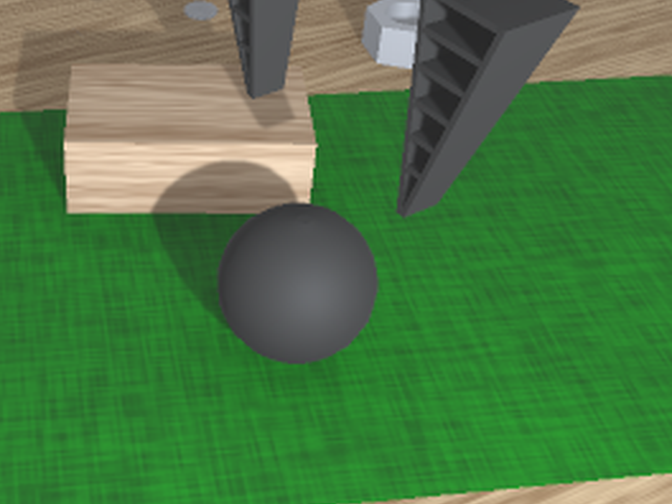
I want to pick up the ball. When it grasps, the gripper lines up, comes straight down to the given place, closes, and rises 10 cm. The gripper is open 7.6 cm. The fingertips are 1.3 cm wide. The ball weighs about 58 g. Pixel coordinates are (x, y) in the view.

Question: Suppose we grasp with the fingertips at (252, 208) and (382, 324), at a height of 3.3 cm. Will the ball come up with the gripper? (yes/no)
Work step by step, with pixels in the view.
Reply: Way in: clear.
The fingers overlap it by 2.3 cm from their tips.
Width at the pads: 5.4 cm
Once gripped, the pads press on it about 10° from head-on.
Weight: about 58 g
Center of mass: (296, 283), 0.8 cm horizontally from the middle of where it's gripped
The pads can hold that.
Answer: yes
